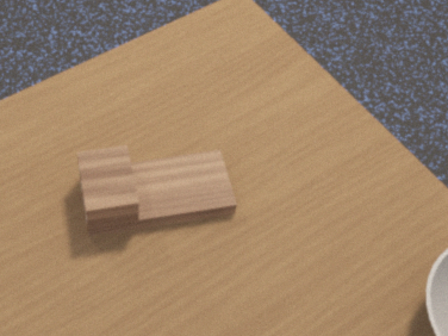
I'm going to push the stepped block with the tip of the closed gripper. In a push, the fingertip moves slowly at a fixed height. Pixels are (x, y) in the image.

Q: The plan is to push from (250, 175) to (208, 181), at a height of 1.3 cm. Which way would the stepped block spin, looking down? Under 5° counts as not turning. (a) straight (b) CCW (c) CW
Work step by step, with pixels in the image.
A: In the image, it goes mostly left.
The center of mass is at (138, 189).
The push's line passes through the center of mass.
Pushing left, through the center of mass, slides it with almost no turn.
Answer: a
